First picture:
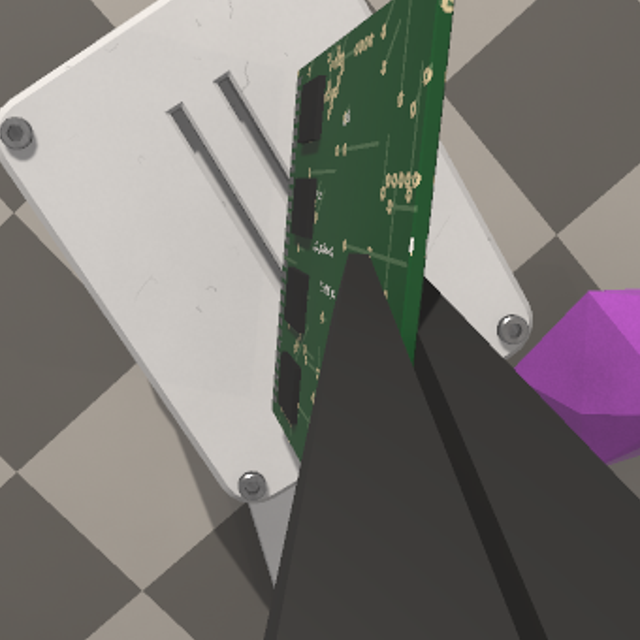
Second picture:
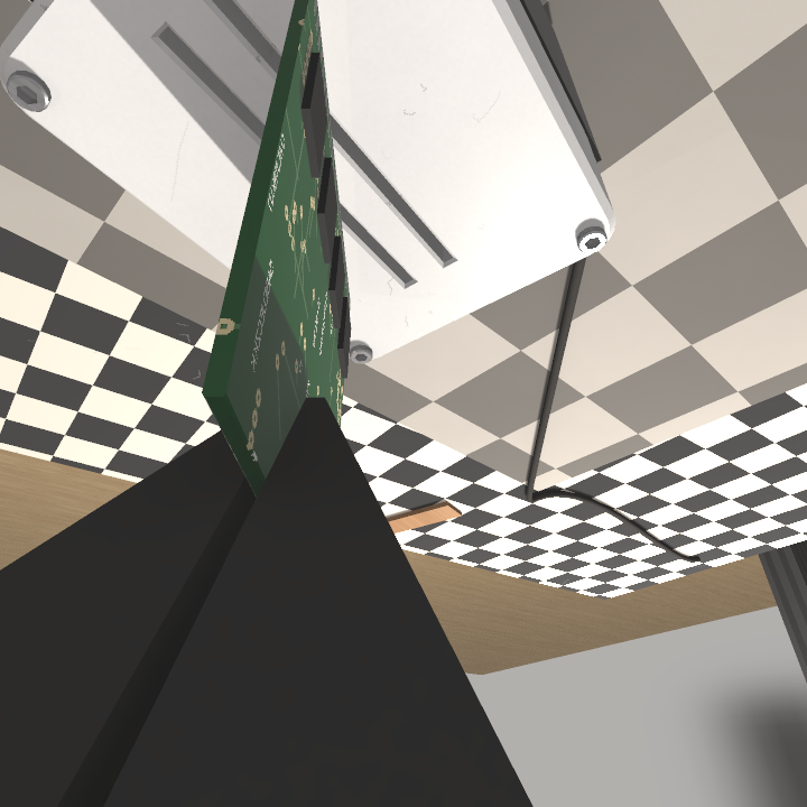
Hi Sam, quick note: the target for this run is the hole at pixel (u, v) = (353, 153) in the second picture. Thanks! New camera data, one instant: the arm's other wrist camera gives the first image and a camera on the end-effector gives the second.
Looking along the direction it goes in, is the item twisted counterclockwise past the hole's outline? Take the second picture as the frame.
No.
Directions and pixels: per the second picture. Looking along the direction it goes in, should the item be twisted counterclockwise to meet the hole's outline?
Yes.
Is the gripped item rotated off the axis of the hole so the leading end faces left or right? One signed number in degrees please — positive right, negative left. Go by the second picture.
2
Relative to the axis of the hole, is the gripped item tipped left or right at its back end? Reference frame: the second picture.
Left
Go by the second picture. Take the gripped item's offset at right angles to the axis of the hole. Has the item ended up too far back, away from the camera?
Yes
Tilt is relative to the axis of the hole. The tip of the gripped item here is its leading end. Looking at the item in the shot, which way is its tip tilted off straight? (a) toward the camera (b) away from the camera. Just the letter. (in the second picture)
a
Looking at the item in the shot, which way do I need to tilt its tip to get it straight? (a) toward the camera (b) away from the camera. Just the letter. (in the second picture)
b
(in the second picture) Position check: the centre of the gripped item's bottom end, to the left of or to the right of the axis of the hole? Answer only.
Left
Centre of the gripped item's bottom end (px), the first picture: x=288, y=247
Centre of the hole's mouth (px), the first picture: x=265, y=255
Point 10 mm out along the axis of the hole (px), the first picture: x=271, y=262
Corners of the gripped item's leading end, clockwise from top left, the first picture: x=297, y=77, x=306, y=77, x=280, y=404, x=271, y=404
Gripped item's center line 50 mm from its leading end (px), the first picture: x=374, y=286
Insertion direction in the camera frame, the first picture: [-0.04, -0.21, 0.98]
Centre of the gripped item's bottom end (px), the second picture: x=332, y=179
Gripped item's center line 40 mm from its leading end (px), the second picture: x=307, y=379
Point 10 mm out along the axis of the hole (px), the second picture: x=352, y=190
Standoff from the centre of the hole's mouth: 0.0041 m
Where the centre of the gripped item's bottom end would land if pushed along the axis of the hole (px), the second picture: x=333, y=164
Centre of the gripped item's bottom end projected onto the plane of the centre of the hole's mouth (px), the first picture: x=285, y=244
